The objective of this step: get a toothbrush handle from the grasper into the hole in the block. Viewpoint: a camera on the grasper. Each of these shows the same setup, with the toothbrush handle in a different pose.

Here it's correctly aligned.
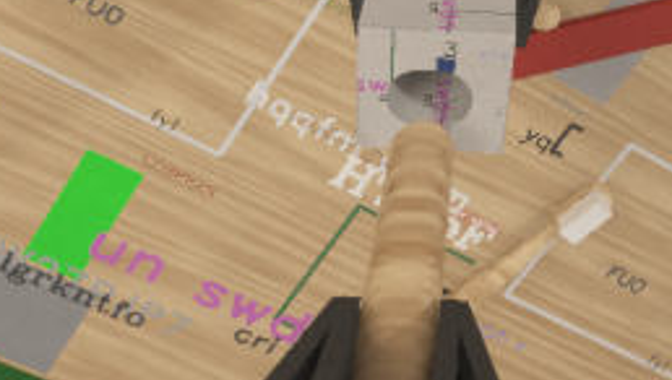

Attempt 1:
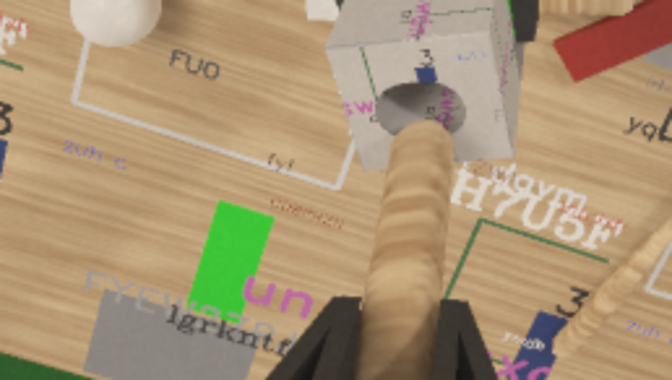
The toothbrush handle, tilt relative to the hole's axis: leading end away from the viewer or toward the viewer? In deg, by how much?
away, 1°
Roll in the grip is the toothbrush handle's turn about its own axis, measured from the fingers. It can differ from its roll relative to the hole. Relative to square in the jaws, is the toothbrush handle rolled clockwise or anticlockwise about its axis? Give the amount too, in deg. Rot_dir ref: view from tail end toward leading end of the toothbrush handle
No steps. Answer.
anticlockwise, 14°
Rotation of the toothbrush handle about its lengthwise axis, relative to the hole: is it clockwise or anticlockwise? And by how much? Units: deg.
0°
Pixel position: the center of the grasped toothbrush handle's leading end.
(425, 131)

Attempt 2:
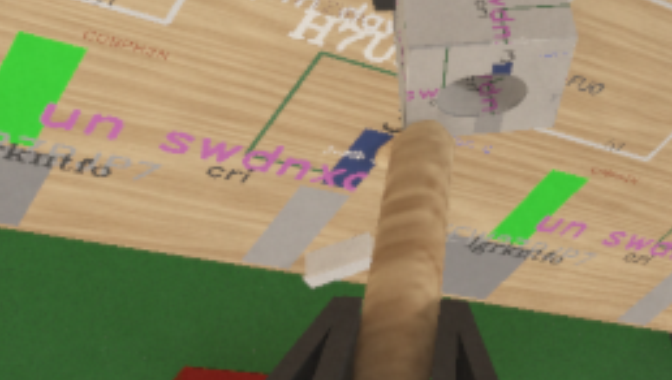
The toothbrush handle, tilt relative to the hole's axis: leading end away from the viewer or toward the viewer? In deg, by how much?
away, 19°
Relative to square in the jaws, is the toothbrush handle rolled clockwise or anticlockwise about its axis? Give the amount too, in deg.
anticlockwise, 22°
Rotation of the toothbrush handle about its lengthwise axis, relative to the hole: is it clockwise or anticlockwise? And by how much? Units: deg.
anticlockwise, 22°
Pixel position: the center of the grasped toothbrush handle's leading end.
(424, 131)

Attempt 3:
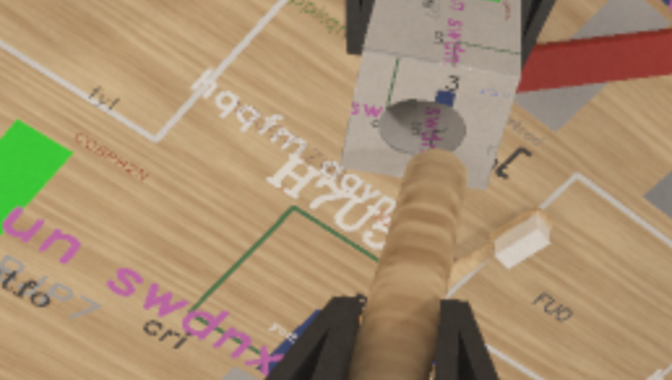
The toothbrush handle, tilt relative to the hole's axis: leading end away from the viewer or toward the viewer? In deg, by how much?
away, 9°
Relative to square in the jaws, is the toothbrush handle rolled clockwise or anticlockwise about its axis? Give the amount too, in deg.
clockwise, 10°
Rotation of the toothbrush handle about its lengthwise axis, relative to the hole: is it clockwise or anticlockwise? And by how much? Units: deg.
clockwise, 1°
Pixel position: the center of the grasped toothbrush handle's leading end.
(440, 160)
